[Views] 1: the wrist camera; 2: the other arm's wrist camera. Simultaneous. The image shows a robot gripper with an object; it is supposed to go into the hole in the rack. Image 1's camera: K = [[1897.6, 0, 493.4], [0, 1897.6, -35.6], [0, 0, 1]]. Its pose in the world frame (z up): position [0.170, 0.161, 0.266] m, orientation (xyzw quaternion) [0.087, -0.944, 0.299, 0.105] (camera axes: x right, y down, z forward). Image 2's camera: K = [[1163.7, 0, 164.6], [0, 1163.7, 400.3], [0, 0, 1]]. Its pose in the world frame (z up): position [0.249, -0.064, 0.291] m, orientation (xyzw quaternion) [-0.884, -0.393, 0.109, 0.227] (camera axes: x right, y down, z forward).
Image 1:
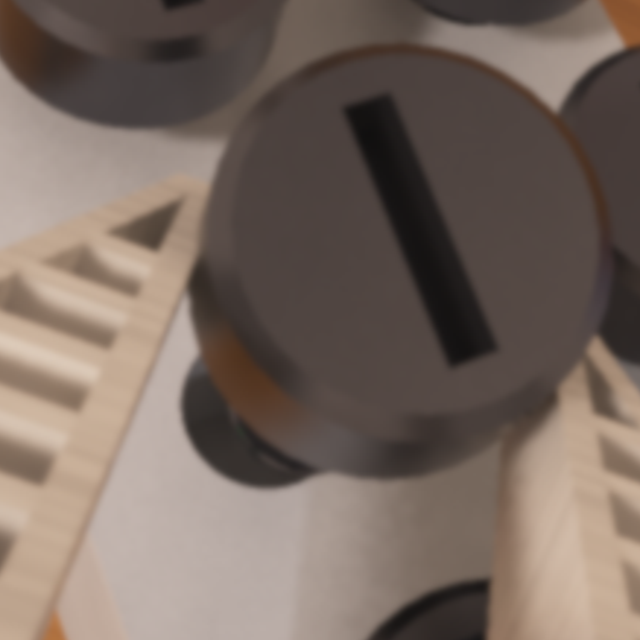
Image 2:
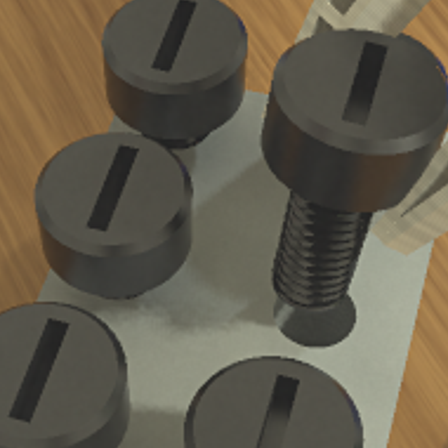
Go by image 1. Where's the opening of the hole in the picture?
(266, 404)
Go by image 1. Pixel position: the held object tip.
(307, 395)
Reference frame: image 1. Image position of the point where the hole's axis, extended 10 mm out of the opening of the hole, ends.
(279, 374)
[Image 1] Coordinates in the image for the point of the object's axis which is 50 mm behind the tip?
(388, 272)
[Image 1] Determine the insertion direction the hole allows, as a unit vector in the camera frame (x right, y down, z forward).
[-0.25, 0.55, 0.80]
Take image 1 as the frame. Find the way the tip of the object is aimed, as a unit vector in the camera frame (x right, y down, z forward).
[-0.24, 0.44, 0.87]
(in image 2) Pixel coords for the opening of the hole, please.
(314, 312)
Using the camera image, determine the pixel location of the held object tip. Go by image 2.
(309, 283)
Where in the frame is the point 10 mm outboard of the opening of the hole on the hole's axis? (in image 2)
(318, 290)
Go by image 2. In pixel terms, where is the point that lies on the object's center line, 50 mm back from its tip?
(351, 133)
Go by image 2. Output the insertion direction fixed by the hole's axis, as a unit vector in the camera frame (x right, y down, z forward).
[0.01, 0.49, 0.87]
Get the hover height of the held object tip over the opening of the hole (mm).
8 mm
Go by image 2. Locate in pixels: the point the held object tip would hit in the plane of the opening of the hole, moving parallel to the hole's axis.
(306, 301)
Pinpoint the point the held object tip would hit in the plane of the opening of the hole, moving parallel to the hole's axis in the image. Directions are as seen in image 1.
(296, 418)
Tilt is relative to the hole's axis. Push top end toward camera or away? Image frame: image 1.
away
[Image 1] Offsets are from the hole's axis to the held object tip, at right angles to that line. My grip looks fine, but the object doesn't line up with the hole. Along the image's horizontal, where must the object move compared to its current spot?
To the left of it.
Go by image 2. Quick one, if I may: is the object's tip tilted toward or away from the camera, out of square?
Toward
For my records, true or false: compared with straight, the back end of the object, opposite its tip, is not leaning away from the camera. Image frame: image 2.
False
